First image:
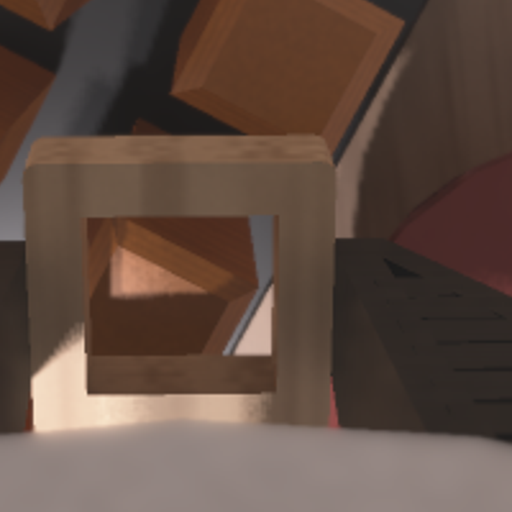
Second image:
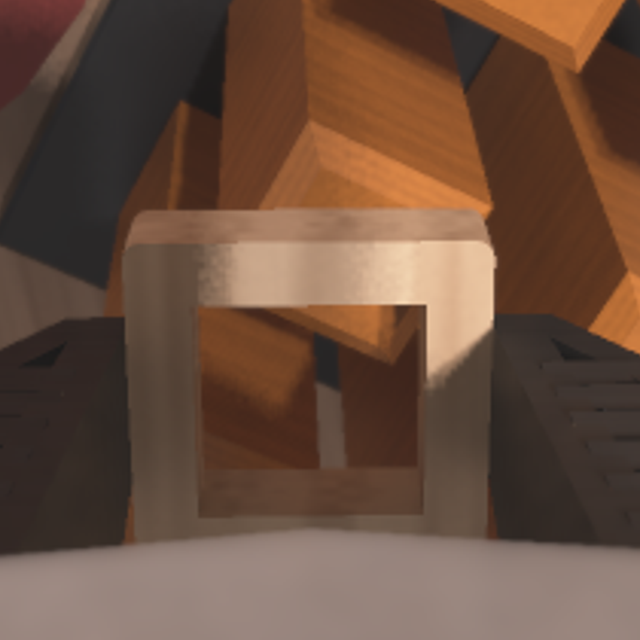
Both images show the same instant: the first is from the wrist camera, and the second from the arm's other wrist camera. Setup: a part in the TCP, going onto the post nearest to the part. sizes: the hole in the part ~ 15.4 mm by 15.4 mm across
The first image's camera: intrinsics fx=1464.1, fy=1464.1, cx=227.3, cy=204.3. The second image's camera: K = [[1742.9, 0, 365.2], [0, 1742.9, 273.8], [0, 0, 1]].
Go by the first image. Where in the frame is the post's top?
(144, 327)

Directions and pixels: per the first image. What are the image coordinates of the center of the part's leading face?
(180, 272)

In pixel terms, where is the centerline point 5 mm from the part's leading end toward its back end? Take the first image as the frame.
(181, 295)

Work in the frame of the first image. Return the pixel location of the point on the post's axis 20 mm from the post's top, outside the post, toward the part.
(134, 402)

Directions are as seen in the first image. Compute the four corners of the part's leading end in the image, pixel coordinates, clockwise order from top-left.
(30, 135), (327, 133), (320, 398), (42, 402)

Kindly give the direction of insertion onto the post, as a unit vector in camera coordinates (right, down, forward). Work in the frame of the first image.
[-0.02, -0.20, 0.98]

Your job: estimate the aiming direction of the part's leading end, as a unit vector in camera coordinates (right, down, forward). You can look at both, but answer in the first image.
[-0.03, -0.34, 0.94]

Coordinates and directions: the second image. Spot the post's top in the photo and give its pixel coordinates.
(353, 260)

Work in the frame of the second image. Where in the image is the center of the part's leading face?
(309, 370)

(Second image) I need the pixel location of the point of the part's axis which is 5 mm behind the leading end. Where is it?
(310, 399)

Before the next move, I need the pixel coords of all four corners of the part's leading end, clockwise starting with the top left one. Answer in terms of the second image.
(131, 209), (484, 206), (475, 520), (145, 524)

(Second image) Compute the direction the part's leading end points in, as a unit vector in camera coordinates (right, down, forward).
[-0.03, -0.34, 0.94]

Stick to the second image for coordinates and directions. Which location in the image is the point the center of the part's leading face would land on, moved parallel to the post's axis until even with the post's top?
(308, 335)

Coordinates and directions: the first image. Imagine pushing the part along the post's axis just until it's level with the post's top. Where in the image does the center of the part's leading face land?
(181, 258)

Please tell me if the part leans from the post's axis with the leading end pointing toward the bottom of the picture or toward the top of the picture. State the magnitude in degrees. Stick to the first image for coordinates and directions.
Up, 9 degrees

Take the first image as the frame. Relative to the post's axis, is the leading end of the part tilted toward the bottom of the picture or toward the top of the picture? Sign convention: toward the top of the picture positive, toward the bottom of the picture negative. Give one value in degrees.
9

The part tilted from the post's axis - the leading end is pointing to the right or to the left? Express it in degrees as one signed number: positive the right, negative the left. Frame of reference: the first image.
-1

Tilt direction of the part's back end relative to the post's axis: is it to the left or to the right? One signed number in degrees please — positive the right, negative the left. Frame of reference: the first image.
1

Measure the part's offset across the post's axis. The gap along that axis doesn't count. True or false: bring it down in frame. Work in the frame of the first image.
True

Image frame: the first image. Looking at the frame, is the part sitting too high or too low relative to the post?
Too high

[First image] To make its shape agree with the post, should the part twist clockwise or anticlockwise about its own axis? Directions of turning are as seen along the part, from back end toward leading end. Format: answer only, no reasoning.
Clockwise

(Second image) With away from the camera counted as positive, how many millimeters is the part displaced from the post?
6 mm

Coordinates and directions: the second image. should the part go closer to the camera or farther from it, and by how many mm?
closer to the camera, 6 mm
